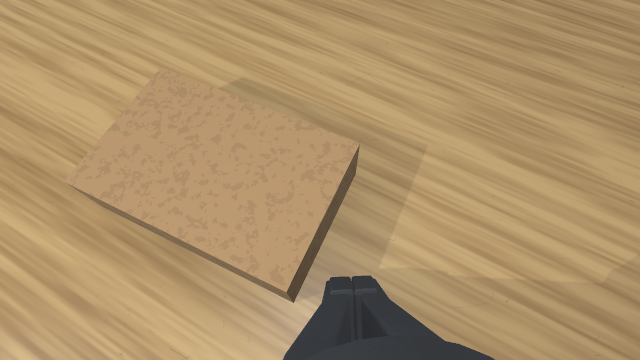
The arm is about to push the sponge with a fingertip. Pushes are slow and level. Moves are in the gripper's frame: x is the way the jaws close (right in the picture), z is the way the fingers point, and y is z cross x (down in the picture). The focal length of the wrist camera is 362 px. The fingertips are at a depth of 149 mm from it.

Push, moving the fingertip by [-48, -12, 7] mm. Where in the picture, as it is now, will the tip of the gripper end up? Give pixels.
[236, 274]

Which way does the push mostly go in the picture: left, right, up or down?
left

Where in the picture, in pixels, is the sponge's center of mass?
[223, 177]

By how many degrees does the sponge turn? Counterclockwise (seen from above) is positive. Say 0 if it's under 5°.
-22
